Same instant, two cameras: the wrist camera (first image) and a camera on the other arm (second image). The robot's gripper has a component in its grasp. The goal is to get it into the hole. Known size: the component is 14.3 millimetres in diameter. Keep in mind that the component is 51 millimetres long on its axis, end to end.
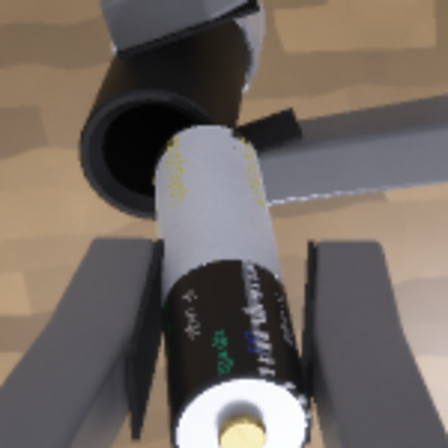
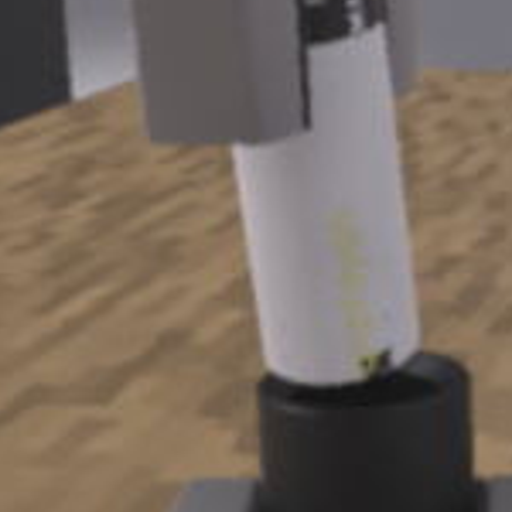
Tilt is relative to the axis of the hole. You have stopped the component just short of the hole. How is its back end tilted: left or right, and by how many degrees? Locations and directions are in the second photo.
Left, 4°
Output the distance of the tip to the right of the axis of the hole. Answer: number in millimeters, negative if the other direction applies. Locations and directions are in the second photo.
-1.9
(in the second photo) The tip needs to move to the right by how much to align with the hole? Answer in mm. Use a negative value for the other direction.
1.9
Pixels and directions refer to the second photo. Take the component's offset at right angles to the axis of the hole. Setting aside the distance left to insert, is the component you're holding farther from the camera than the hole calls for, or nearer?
Nearer
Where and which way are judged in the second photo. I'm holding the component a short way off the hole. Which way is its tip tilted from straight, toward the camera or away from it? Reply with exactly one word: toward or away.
away
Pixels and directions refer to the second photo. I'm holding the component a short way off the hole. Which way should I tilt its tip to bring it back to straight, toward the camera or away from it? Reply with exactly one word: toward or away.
toward
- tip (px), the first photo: [206, 169]
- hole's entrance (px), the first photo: [153, 157]
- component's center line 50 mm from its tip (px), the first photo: [241, 431]
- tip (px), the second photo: [343, 349]
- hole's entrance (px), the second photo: [364, 377]
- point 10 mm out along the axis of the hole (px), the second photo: [360, 279]
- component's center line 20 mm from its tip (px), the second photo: [315, 147]
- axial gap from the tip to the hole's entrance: 5.3 mm
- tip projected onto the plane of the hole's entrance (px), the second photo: [345, 404]
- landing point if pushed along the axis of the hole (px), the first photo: [211, 149]
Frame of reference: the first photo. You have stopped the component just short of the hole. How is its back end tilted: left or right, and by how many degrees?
Right, 11°
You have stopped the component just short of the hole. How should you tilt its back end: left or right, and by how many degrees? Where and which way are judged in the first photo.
Left, 11°
